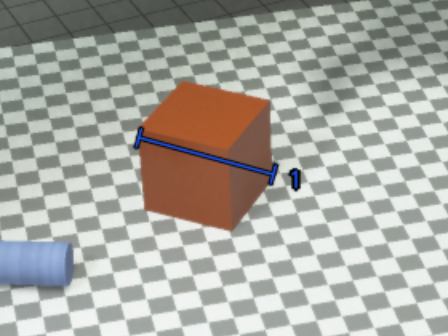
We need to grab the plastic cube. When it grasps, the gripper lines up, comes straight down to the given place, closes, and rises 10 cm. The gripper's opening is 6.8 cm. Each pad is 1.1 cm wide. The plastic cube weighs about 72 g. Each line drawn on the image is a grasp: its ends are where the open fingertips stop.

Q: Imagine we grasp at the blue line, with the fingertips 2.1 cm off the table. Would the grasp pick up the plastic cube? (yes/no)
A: yes
